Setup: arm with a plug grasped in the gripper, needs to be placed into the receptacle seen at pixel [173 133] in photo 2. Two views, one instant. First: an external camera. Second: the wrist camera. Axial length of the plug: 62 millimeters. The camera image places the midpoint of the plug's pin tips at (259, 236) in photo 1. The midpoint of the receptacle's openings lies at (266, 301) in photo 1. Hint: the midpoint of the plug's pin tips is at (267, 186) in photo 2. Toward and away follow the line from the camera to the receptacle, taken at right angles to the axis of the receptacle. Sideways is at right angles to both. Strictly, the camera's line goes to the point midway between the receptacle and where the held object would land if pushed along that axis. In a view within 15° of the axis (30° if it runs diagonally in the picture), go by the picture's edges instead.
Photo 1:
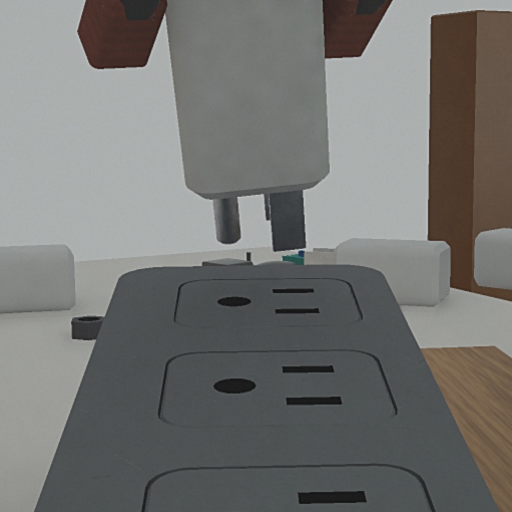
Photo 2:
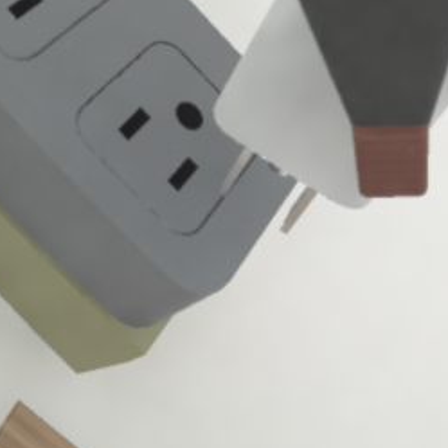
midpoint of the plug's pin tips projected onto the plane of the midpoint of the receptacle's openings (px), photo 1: (259, 273)
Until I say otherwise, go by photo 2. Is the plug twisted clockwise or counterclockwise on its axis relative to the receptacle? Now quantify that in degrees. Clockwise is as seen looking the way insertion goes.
counterclockwise, 4°
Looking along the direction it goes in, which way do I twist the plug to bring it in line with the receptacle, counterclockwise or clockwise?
Twist it 4° clockwise.
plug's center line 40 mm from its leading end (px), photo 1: (242, 37)
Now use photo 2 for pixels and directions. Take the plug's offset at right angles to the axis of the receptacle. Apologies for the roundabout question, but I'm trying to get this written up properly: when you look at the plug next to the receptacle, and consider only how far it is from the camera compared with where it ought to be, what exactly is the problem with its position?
It's too far from the camera
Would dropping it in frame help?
No
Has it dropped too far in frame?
Yes
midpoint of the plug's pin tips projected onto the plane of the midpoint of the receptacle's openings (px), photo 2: (245, 200)
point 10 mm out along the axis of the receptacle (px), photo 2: (201, 109)
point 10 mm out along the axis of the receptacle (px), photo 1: (266, 247)
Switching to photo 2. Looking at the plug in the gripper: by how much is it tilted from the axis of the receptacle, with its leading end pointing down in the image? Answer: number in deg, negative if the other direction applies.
16
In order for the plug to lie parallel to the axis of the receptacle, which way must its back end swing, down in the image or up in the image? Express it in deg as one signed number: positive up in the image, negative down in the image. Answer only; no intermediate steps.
-16
